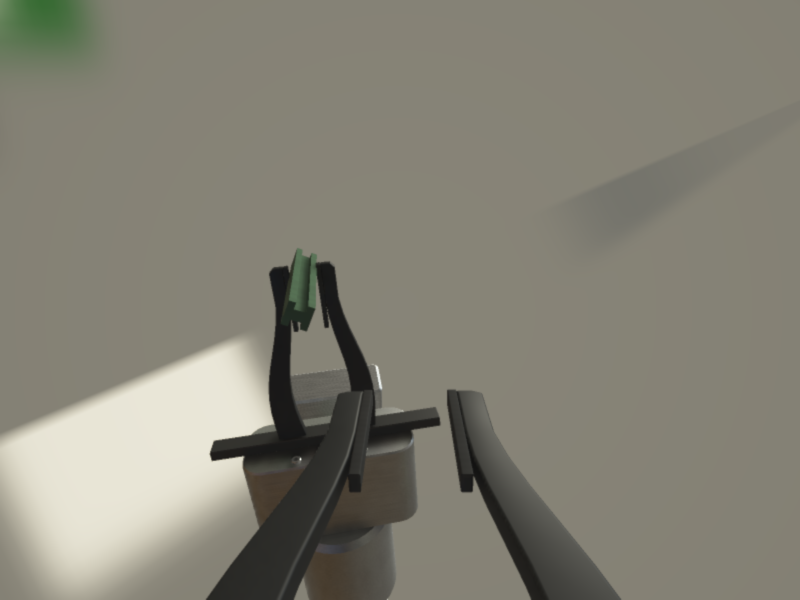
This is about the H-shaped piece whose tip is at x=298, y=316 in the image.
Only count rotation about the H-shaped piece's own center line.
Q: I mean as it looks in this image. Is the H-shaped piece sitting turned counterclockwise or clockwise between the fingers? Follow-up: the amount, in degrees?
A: Clockwise, 27 deg

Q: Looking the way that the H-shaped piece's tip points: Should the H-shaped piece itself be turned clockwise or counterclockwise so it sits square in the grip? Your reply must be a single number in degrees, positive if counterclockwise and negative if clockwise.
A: -27

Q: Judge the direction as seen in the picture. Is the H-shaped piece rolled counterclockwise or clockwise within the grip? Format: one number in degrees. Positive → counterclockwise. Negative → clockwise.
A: -27
